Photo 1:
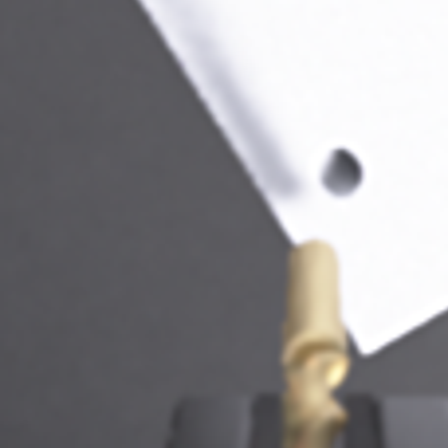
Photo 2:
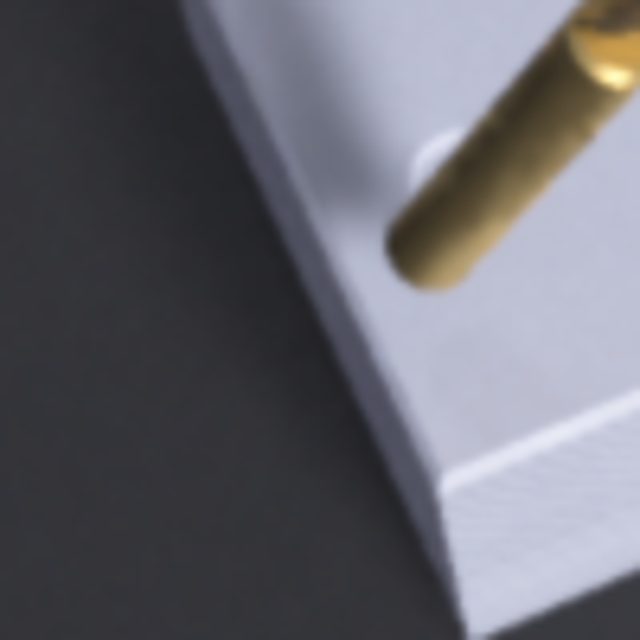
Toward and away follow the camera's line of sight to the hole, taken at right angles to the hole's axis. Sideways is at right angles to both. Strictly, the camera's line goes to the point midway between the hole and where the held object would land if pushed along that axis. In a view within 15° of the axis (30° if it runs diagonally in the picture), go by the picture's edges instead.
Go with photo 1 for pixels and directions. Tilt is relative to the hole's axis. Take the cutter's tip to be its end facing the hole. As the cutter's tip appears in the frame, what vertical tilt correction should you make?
Tip tilted down
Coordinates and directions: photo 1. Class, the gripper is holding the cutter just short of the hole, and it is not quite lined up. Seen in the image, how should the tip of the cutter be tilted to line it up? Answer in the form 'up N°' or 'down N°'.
down 13°
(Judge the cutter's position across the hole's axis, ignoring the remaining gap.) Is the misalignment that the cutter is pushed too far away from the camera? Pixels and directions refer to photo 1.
Yes
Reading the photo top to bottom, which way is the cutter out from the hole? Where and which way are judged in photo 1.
Toward the bottom
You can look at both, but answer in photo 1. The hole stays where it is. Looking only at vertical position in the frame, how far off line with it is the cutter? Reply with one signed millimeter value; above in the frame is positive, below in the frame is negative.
-8 mm
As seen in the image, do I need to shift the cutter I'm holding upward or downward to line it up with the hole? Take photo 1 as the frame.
upward
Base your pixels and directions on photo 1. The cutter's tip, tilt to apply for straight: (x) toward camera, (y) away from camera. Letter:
x
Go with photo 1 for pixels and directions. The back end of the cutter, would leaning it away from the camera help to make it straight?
Yes
